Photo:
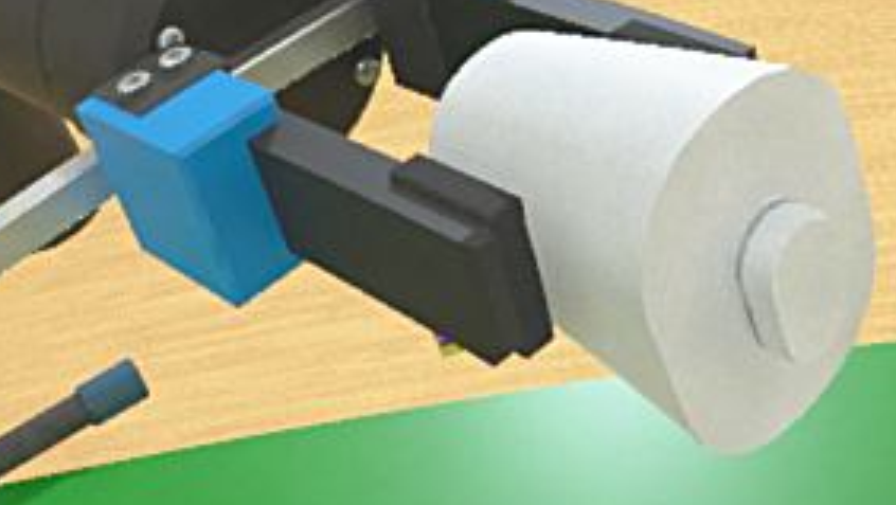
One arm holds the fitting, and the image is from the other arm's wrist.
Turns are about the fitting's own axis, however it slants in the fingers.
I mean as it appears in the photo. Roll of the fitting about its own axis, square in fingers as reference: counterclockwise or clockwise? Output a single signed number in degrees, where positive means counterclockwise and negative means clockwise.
11
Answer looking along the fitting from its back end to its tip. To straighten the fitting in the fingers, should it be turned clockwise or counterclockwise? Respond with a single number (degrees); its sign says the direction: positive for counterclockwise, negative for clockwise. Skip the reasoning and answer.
11
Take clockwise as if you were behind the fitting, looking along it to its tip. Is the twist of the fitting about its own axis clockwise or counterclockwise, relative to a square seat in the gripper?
Clockwise
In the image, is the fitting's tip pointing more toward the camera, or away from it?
Toward
